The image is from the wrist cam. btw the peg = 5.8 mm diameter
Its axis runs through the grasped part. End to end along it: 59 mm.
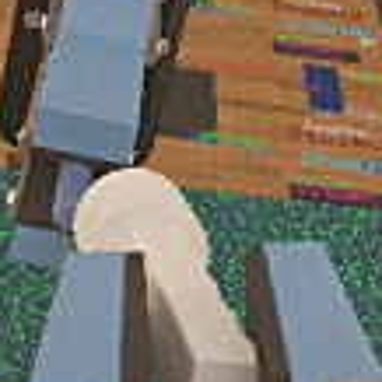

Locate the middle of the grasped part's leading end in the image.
(130, 222)

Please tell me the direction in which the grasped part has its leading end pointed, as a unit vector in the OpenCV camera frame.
[-0.18, -0.37, 0.91]

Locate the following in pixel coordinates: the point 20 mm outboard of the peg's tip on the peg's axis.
(62, 268)

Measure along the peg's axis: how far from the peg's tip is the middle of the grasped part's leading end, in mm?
8.7 mm

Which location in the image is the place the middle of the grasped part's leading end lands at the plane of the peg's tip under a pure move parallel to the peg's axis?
(131, 202)

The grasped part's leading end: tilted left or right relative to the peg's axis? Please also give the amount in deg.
left, 11 deg

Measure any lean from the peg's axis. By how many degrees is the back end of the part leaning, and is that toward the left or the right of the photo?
11°, toward the right.

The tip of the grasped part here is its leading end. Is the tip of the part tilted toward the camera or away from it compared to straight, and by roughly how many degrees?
Away from the camera, 2°

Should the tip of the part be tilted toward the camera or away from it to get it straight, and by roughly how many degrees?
Toward the camera, 2°

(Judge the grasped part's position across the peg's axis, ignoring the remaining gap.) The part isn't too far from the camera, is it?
No, it isn't.

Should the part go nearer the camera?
No
